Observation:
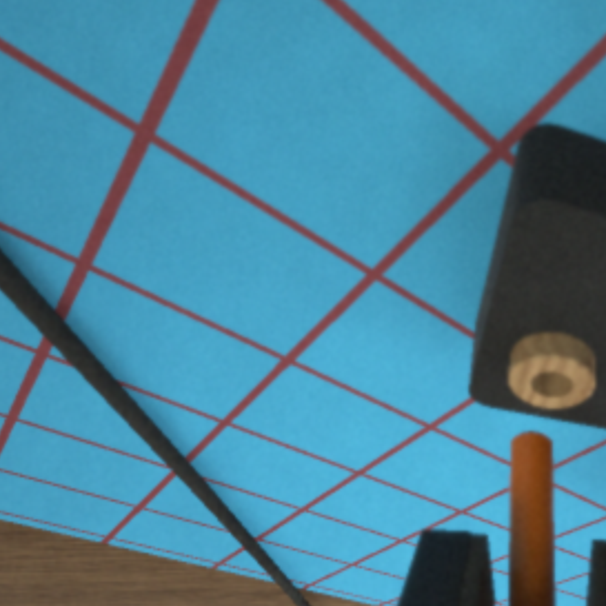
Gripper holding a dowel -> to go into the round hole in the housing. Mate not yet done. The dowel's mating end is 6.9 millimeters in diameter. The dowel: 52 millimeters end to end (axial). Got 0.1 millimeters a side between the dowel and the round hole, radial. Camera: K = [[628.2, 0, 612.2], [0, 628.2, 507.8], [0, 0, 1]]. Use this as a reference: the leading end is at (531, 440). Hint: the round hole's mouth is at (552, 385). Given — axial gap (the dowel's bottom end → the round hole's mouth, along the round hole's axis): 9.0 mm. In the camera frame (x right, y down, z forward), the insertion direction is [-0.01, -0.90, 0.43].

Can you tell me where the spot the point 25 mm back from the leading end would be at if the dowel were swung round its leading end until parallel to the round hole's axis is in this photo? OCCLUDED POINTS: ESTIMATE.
(524, 584)

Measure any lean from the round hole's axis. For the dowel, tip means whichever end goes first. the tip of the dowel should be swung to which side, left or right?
right

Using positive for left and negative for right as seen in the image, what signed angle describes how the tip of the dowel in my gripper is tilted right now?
2°

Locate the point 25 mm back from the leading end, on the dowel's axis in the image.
(531, 584)

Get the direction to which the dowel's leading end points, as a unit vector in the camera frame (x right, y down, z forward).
[-0.06, -0.90, 0.43]

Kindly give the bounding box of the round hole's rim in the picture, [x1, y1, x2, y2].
[530, 371, 573, 397]

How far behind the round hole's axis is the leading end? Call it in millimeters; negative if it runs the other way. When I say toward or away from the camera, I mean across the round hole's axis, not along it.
3

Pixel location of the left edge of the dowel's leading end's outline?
(515, 439)

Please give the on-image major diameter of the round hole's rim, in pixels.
43 px

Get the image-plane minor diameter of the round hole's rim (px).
26 px

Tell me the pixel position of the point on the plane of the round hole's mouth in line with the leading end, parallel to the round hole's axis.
(534, 394)
